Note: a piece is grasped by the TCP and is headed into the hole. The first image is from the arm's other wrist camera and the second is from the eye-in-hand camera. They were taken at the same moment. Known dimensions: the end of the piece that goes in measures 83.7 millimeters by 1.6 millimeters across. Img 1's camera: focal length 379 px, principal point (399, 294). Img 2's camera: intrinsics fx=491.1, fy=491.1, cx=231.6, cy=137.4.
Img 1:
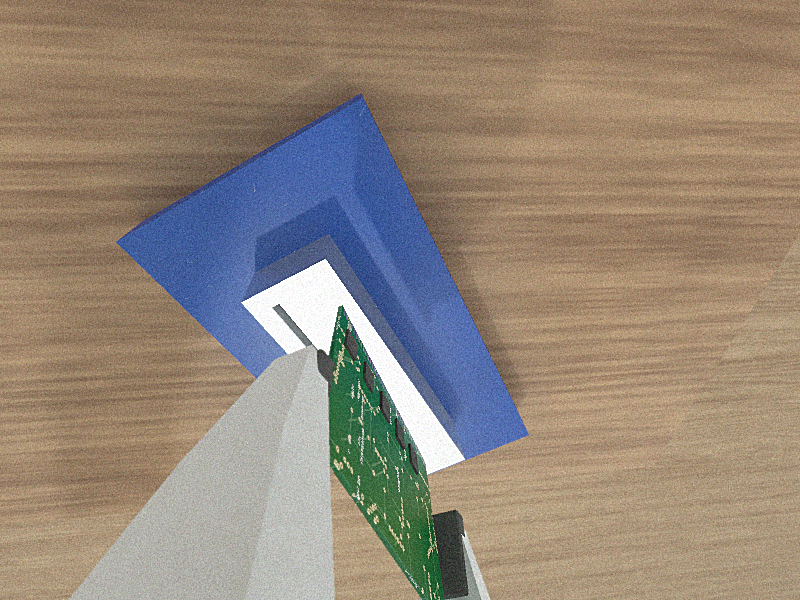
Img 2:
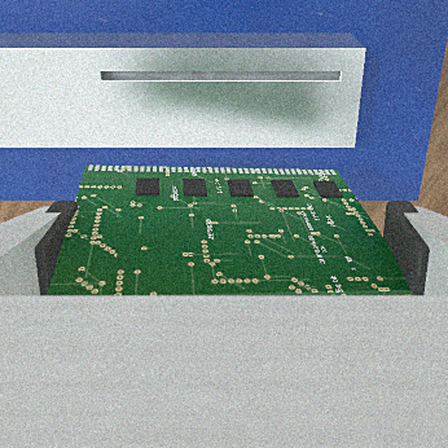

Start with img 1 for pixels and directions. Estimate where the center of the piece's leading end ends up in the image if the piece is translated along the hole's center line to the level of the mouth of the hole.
(382, 353)

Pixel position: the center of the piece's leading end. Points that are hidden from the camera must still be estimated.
(386, 392)

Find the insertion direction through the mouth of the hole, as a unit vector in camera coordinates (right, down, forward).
[-0.11, -0.53, 0.84]

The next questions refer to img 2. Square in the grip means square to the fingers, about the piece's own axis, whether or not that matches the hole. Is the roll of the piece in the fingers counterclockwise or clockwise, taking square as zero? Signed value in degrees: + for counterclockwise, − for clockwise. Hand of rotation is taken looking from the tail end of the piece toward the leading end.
-5.2

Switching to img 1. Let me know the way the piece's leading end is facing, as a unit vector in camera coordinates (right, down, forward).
[-0.05, -0.42, 0.90]

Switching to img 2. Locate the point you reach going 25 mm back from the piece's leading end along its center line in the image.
(225, 209)

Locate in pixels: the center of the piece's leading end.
(216, 169)

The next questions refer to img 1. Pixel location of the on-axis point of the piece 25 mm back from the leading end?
(388, 442)

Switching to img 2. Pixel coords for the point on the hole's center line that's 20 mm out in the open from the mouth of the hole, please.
(219, 94)

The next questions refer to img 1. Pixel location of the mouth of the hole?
(333, 373)

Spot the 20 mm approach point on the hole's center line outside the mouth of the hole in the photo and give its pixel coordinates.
(331, 407)

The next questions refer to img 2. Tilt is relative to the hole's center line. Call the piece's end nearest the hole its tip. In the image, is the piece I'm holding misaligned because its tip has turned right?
No

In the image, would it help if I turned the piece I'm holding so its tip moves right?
Yes

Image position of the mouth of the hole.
(220, 76)

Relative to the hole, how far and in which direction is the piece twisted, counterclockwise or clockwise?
It's twisted 5.2° clockwise.

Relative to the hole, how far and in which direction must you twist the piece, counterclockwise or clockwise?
Twist it 5.2° counterclockwise.

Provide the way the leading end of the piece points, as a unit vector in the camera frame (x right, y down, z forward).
[-0.13, -0.41, 0.90]

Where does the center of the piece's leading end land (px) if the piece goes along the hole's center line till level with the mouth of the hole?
(218, 139)

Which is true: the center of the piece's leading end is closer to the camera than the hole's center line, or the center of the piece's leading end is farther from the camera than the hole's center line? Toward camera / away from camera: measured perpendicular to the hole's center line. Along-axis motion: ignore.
Farther

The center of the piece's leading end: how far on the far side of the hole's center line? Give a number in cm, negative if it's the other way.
2.49
